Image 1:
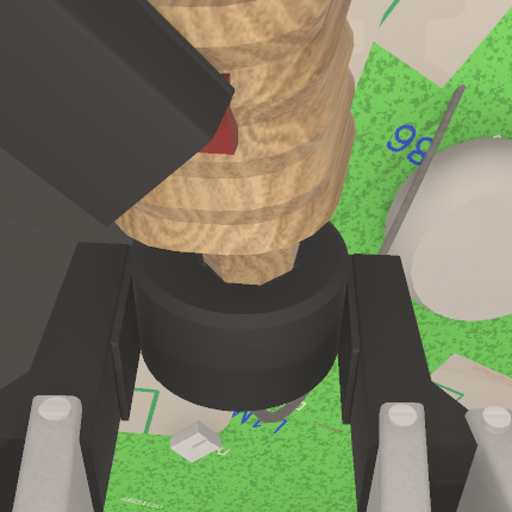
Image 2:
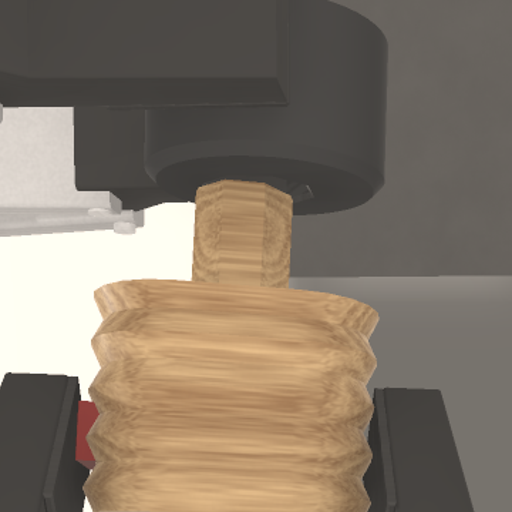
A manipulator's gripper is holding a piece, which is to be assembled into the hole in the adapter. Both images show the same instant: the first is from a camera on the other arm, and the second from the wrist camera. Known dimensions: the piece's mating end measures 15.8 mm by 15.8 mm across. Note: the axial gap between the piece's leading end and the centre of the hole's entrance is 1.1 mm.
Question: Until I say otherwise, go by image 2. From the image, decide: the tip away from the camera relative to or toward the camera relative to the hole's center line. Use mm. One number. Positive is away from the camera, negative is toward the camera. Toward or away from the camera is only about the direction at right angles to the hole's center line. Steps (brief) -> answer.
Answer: Image 2: tip at (245, 198), hole at (258, 190)
Image 1: tip at (252, 255), hole at (249, 251)
Let g be the gap along the axis, d the offset away from image 2's camera, and s the offset to the right in image 2
s ≈ -2.3 mm
In image 2 it looks 1.4 mm out along the axis: 0.97 g + 0.25 d = 1.4
In image 1 it looks 0.6 mm across the axis (right is positive): 0.98 d + 0.22 s = 0.6
Solving: g = 1.2 mm, d = 1.1 mm
Final answer: 1.1
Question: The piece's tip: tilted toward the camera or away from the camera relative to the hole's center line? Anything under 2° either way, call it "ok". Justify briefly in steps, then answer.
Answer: If it were straight, the piece would be seen about 76° from end-on
It's seen about 69° from end-on
Its tail end leans 76 - 69 = 7° toward the camera, so its tip points away from the camera
Final answer: Away
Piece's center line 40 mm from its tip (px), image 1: (222, 37)
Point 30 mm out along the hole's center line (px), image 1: (251, 99)
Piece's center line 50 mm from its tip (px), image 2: (230, 495)
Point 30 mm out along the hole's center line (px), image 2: (255, 372)
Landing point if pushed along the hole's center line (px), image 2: (245, 191)
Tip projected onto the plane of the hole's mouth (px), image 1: (252, 260)
